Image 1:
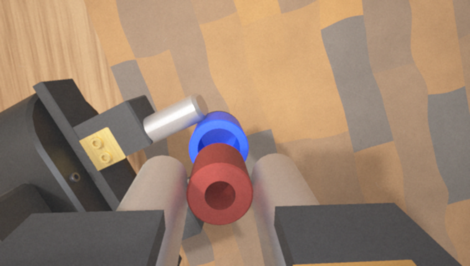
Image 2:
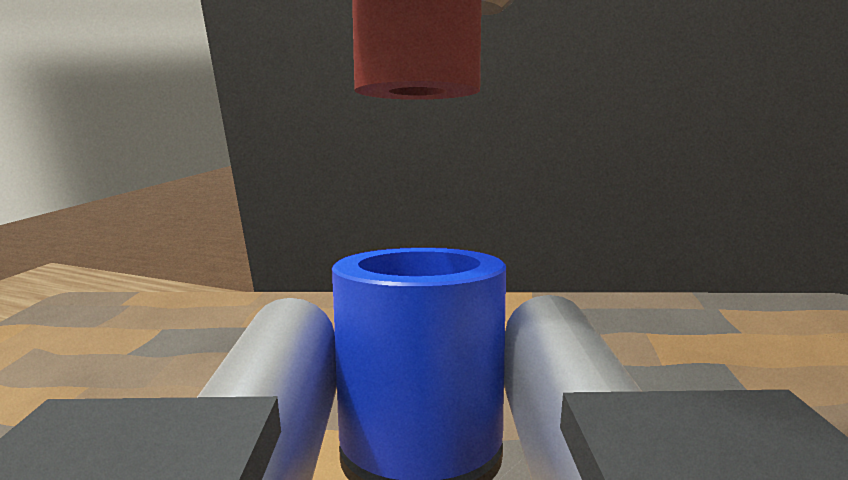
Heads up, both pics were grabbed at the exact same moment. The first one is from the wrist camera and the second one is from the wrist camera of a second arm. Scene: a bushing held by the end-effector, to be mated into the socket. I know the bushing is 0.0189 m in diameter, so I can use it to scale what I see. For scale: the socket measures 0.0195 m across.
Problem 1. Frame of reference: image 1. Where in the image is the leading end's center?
[219, 168]
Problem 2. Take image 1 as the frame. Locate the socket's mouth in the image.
[218, 149]
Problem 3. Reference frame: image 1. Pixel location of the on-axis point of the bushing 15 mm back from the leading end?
[219, 184]
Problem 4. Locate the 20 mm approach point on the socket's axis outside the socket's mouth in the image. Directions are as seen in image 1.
[219, 162]
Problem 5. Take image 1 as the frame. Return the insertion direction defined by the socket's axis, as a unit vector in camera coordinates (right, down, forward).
[-0.06, -0.20, 0.98]
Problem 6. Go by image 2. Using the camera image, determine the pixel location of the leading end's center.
[417, 91]
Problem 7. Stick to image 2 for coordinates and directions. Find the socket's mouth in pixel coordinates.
[419, 262]
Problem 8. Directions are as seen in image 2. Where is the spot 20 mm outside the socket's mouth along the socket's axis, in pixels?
[418, 134]
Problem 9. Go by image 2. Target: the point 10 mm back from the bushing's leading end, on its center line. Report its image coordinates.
[417, 21]
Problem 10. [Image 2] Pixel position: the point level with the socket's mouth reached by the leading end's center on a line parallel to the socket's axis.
[419, 262]
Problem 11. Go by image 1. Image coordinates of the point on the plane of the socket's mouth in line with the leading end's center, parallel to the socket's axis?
[219, 149]
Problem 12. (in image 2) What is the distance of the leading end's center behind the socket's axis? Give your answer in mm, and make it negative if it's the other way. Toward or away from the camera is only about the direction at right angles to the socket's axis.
0.1
